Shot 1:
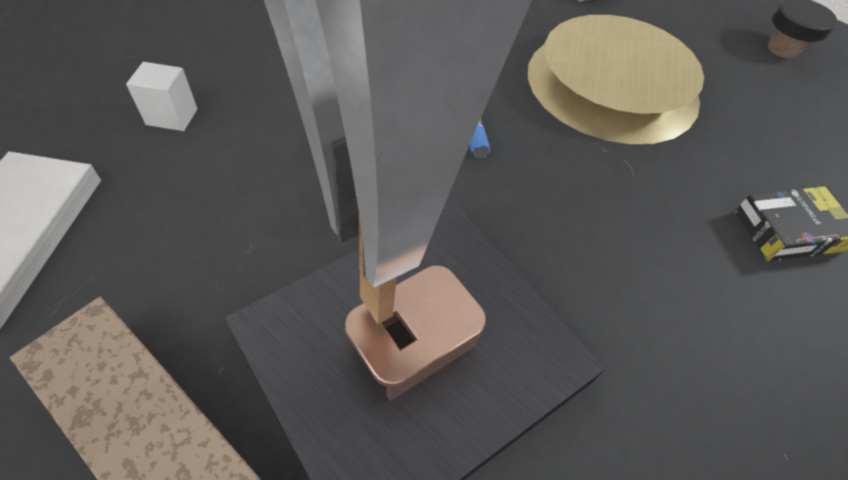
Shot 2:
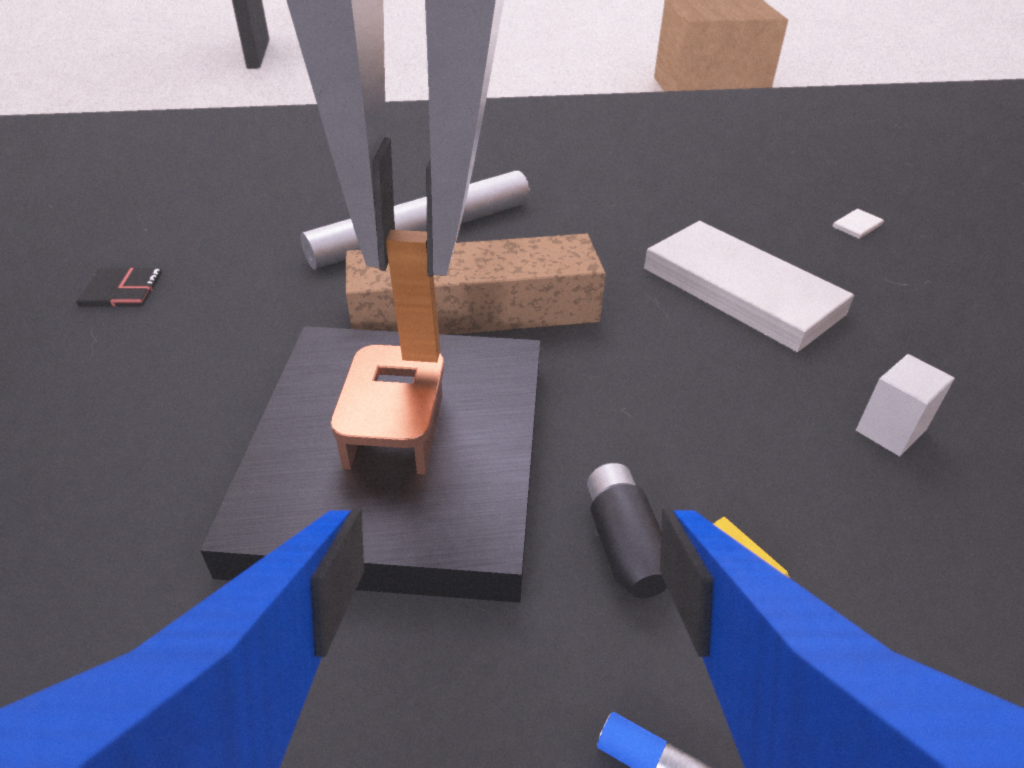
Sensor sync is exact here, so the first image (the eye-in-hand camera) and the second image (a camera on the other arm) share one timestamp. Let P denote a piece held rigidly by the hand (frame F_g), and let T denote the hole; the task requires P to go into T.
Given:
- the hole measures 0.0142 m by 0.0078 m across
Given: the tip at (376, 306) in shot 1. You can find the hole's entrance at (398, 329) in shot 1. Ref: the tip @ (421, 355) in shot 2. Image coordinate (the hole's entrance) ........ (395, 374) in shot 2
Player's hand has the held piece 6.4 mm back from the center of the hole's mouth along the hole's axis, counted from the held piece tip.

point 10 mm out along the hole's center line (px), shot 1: (399, 316)
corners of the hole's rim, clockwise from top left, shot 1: (379, 319), (396, 309), (417, 338), (400, 349)
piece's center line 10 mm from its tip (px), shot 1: (376, 293)
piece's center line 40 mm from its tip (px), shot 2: (410, 262)
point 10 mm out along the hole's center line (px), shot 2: (392, 353)
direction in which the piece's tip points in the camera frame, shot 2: [0.00, 0.73, 0.68]
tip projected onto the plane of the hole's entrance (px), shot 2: (422, 369)
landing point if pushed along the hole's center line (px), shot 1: (376, 314)

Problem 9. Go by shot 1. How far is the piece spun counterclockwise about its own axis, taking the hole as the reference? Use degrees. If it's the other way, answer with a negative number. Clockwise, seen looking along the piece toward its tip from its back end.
-1.8

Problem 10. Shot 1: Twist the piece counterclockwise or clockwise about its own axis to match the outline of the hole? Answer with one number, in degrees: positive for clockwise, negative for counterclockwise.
-1.8

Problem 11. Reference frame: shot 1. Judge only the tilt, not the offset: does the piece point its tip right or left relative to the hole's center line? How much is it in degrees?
left, 1.4°

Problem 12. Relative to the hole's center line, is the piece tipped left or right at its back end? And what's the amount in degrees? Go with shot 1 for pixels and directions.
right, 1.4°

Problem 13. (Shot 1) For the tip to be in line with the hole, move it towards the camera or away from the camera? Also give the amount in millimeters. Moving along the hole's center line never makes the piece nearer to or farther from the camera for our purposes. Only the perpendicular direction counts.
towards, 6 mm

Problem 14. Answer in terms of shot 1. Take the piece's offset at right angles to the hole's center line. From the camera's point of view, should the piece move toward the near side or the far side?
Toward the near side.

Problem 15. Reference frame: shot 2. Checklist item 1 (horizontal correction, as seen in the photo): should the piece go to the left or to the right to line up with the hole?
Left

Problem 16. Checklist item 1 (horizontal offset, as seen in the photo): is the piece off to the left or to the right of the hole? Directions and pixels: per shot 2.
Right
